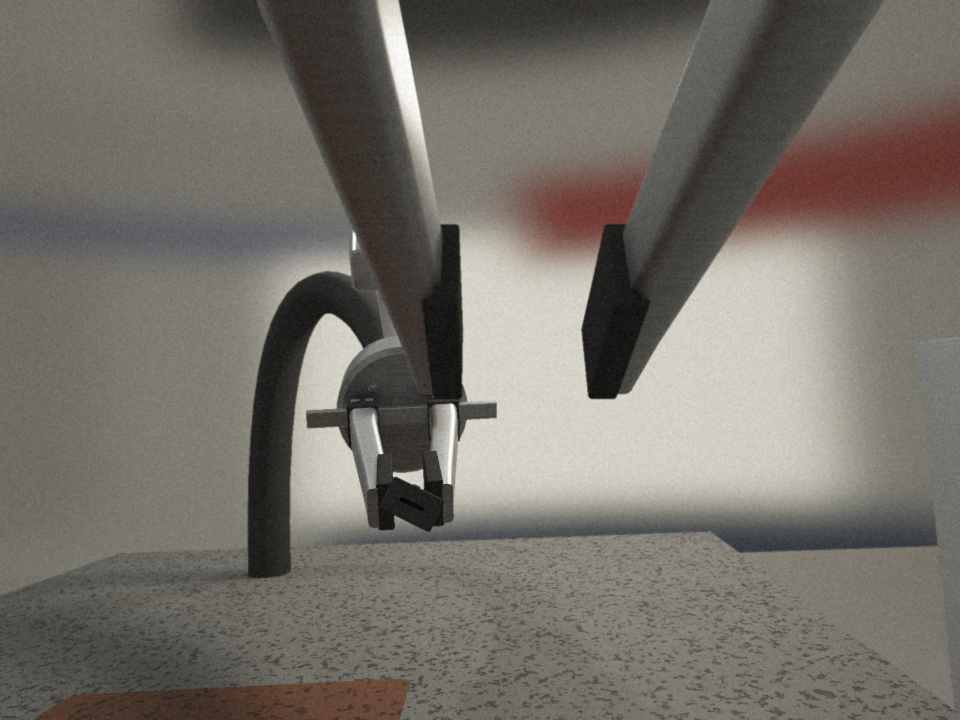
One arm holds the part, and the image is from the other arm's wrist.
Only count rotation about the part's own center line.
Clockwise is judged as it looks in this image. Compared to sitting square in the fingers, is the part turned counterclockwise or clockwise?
Clockwise
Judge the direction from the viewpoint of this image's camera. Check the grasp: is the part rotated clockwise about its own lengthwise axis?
Yes
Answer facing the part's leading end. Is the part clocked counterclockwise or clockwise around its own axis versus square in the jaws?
Clockwise
